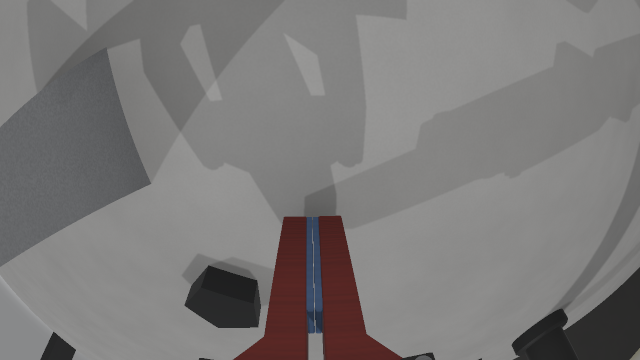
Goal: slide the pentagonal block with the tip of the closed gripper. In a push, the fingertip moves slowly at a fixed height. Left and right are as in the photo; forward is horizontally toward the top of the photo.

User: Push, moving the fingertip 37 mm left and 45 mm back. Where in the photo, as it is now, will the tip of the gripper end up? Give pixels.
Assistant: (238, 298)

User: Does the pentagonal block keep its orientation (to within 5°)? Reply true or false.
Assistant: false
